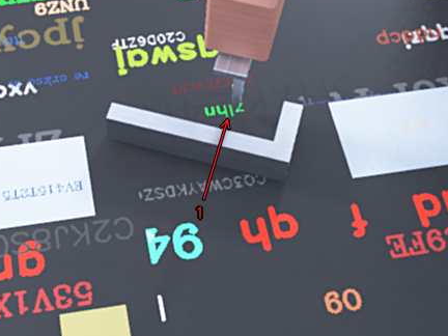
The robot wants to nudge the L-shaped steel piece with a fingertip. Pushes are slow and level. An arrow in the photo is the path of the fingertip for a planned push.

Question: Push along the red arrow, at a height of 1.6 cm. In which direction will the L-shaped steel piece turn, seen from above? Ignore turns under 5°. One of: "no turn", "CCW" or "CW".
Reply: CCW
